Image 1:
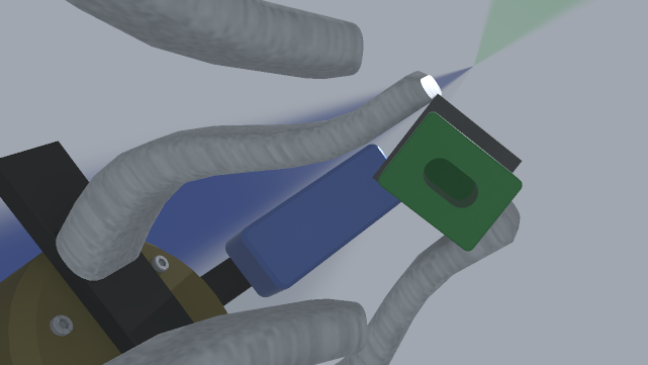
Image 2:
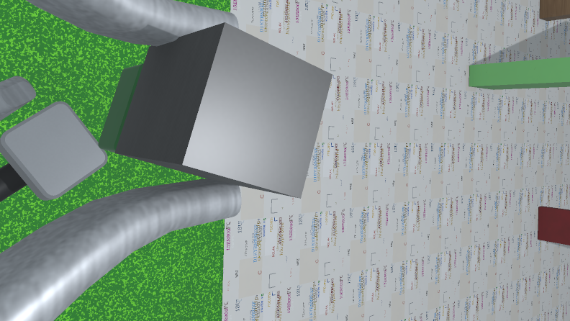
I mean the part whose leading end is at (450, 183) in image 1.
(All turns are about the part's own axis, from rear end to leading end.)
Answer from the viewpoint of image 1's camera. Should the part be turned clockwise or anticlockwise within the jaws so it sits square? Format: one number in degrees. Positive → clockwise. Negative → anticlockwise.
18.9
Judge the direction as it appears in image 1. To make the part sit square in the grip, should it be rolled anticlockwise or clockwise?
clockwise
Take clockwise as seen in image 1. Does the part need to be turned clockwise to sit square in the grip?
yes
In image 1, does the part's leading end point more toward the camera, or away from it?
toward
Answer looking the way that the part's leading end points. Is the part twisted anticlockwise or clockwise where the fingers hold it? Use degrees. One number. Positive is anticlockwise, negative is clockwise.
-18.9
